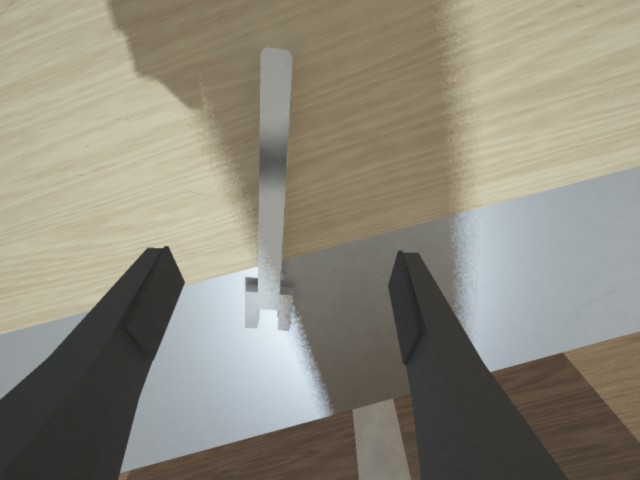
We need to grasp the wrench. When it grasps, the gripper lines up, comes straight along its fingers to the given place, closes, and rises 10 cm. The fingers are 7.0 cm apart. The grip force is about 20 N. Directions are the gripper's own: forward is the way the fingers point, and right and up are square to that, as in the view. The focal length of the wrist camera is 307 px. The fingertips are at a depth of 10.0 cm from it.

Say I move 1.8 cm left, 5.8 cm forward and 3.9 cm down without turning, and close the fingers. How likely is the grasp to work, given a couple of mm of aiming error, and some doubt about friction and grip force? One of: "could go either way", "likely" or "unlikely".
likely

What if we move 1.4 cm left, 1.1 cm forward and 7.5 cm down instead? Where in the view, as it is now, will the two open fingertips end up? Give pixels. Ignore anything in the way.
[202, 342] and [336, 344]

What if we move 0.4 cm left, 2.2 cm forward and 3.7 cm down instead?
[208, 280] and [360, 283]
